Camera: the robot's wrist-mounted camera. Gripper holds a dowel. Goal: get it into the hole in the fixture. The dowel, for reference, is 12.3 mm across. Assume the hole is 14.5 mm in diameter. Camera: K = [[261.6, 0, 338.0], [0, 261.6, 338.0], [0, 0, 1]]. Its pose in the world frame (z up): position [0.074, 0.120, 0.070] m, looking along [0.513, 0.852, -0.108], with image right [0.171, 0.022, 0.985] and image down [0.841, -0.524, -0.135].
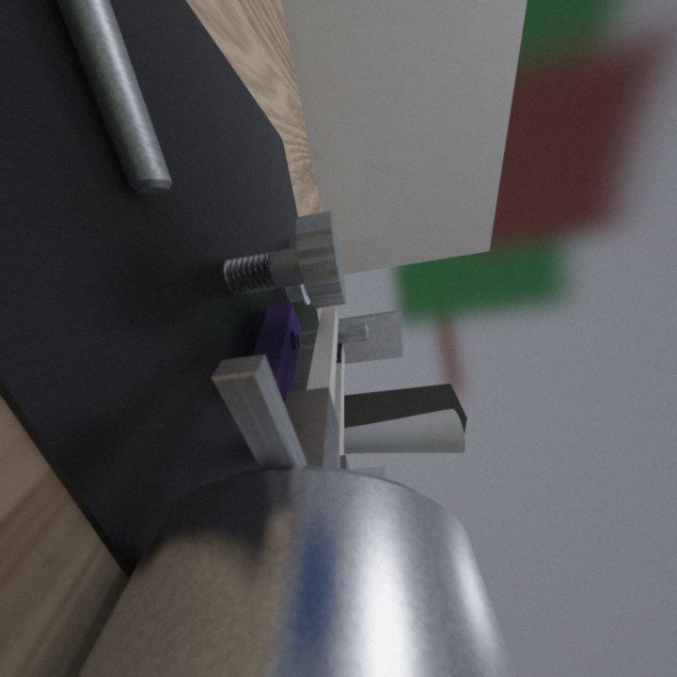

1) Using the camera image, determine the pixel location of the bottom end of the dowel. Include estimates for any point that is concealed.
(298, 341)
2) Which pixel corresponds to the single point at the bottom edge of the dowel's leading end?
(299, 347)
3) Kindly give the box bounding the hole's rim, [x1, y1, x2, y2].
[289, 330, 296, 350]
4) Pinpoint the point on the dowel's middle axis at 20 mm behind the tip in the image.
(326, 337)
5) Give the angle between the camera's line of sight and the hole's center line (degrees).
74.0
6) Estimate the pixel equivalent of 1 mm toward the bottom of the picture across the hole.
1.4
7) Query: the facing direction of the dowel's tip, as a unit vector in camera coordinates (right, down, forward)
[-0.99, 0.13, 0.11]
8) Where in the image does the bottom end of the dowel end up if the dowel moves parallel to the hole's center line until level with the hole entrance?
(293, 341)
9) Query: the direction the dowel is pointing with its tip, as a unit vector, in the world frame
[0.00, 0.00, -1.00]
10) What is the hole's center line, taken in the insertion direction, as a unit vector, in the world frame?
[0.00, 0.00, -1.00]
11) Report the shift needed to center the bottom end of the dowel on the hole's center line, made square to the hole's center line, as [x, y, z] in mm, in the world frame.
[-1.0, 0.1, 0.0]
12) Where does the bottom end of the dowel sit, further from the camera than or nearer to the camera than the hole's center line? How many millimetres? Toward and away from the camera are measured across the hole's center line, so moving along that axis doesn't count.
Can't tell exactly from this view: probably between 6.0 mm nearer and 5.0 mm further. I'd look again from closer, or from another side.
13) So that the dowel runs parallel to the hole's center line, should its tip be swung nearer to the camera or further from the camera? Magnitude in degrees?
0.0 degrees
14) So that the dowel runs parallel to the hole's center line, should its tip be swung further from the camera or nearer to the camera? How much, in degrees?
0.0 degrees
